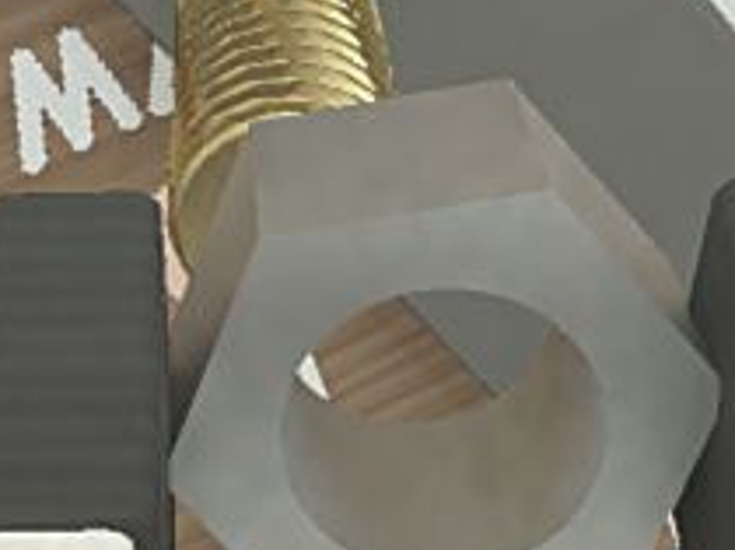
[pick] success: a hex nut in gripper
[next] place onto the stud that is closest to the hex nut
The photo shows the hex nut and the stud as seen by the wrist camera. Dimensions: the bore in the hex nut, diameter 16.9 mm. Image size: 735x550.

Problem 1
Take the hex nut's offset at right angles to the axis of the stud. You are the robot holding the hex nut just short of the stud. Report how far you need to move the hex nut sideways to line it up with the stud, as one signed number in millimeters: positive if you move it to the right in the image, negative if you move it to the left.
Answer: -6.6 mm

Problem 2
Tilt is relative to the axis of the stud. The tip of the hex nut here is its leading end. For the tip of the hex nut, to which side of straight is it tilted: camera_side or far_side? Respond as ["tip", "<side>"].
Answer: ["tip", "far_side"]
